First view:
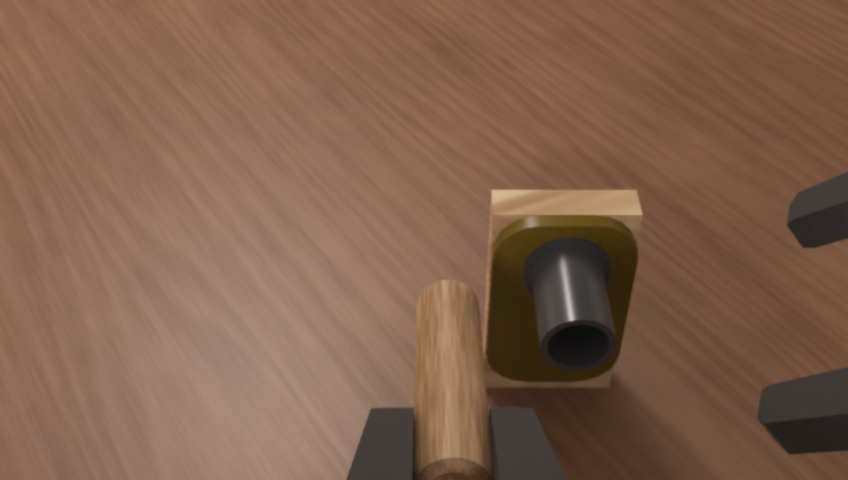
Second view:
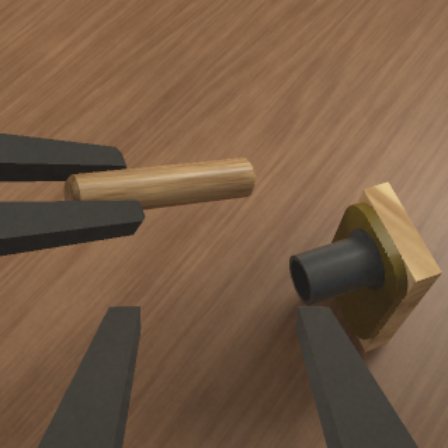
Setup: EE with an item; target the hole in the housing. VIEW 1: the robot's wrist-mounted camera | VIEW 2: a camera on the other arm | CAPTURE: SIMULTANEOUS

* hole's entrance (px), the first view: (578, 345)
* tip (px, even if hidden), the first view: (447, 303)
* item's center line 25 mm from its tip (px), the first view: (450, 374)
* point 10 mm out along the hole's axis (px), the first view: (583, 381)
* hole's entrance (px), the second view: (300, 280)
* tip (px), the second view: (248, 176)
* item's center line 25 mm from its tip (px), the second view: (174, 185)
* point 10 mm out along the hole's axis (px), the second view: (271, 290)
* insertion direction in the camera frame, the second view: [0.94, -0.27, 0.22]
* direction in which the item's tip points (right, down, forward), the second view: [0.89, -0.10, 0.44]
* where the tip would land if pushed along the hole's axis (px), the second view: (273, 169)
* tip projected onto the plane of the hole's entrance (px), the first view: (447, 273)

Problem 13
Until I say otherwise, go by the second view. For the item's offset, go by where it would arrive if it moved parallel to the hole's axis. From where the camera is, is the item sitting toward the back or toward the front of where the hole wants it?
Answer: front

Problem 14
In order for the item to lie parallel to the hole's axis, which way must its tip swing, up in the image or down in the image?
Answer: up

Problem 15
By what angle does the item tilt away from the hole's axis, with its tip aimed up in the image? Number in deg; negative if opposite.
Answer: -7

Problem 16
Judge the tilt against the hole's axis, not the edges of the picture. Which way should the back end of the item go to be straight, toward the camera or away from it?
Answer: Away from the camera, by 14°.

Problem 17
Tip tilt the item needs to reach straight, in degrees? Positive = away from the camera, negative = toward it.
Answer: -14°

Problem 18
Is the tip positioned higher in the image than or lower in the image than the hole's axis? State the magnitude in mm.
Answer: 35.5 mm higher

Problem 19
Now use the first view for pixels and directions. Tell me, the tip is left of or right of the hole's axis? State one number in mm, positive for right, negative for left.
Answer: -25.9

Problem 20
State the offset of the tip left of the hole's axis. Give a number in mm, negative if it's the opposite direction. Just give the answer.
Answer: 25.9

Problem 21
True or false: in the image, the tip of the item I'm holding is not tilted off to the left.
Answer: False
